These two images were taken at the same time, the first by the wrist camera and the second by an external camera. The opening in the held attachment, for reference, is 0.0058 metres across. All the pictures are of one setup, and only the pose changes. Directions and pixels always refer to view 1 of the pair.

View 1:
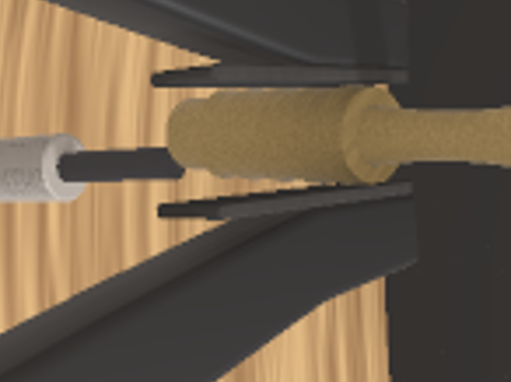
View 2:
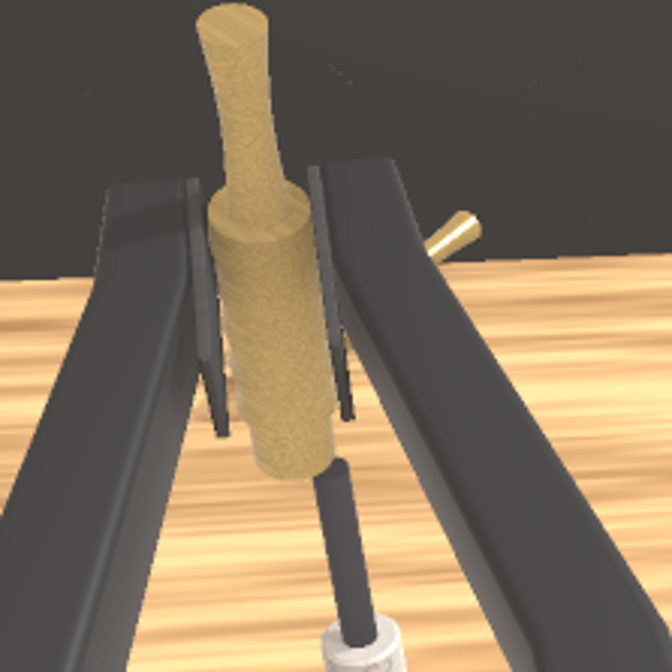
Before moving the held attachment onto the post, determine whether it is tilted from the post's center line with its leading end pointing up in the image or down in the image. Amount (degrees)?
Up, 2°
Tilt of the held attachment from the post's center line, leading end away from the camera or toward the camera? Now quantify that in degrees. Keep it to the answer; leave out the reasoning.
Away, 10°
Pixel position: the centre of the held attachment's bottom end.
[191, 133]
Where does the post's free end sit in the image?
[175, 162]
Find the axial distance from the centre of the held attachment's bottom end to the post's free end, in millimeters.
1.1 mm

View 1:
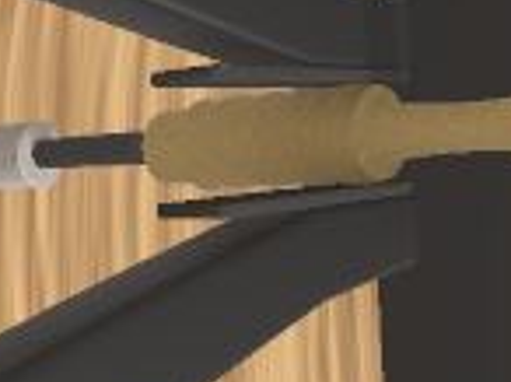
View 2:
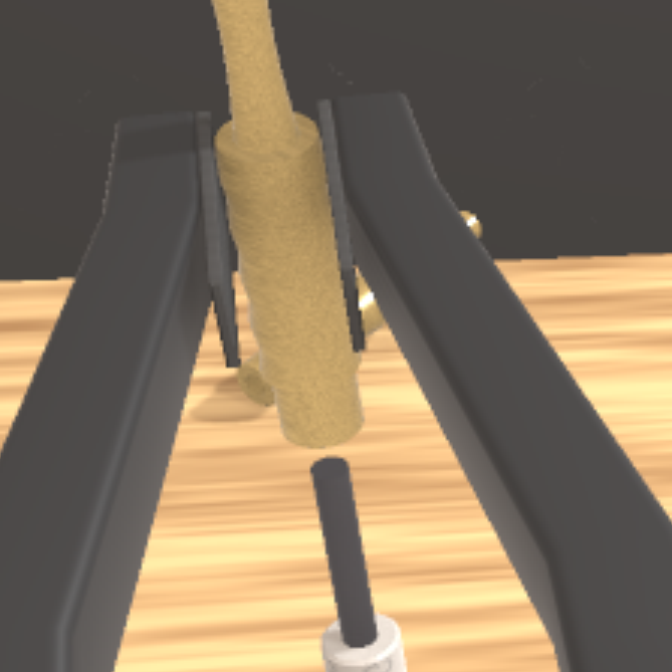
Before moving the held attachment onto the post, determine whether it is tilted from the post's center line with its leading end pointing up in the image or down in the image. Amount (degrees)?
Down, 1°
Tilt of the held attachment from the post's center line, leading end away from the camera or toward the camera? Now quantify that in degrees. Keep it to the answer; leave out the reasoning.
Away, 1°
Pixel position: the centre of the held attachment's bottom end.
[167, 147]
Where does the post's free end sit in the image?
[140, 147]
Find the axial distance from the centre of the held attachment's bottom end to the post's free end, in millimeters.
9.1 mm

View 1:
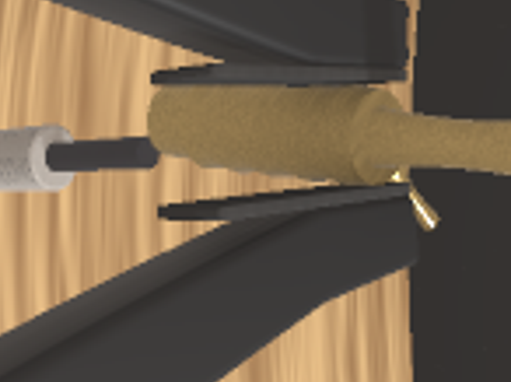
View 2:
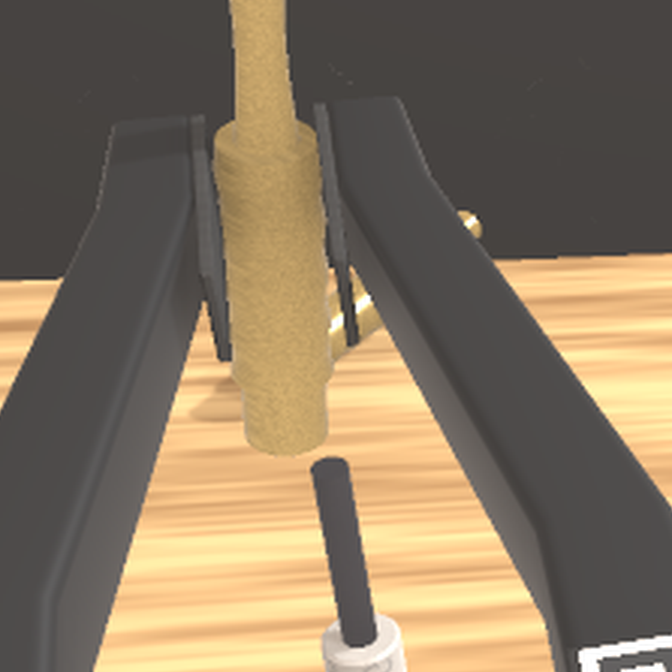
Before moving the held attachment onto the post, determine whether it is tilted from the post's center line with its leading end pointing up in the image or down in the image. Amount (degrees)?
Up, 5°
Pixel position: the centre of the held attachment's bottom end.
[171, 119]
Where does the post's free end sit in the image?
[148, 152]
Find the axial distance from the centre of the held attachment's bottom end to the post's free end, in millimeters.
7.5 mm
